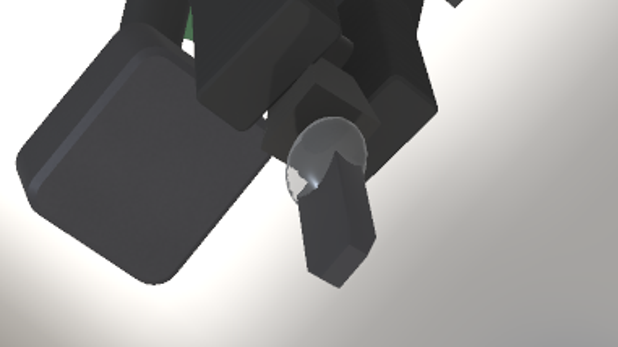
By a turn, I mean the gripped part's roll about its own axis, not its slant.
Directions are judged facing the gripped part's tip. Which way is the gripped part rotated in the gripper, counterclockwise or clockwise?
Counterclockwise
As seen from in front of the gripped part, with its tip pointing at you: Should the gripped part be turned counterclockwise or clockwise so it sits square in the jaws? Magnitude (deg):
6° clockwise
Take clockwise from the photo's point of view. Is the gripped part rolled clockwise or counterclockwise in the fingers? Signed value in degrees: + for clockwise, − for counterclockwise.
-6
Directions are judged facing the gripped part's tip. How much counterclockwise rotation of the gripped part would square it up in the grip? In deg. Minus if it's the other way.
-6
